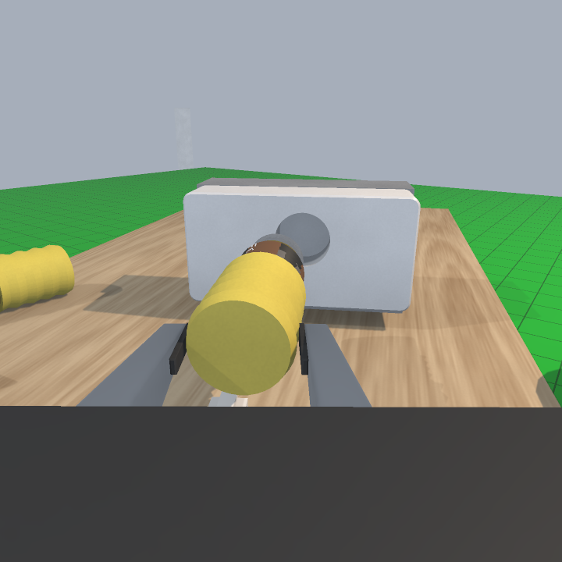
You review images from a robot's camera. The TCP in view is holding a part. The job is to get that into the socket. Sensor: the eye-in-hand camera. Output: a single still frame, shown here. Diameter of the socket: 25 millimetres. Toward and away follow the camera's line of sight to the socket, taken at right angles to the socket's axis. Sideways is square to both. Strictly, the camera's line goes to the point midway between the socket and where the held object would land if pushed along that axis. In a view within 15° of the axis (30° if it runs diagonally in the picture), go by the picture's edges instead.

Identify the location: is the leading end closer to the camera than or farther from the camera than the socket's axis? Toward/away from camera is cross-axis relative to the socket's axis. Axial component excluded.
Farther

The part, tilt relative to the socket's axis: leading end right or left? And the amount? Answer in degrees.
Left, 1°
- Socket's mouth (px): (302,240)

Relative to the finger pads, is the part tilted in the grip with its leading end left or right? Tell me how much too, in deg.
Right, 7°
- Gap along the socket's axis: 26.2 mm
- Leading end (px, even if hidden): (276,259)
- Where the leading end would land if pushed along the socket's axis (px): (284,243)
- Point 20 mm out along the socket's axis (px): (298,252)
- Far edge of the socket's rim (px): (292,264)
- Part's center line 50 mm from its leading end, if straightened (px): (253,307)
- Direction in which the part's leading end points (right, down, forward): [0.12, -0.34, 0.93]
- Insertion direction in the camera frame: [0.13, -0.33, 0.94]
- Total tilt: 1°
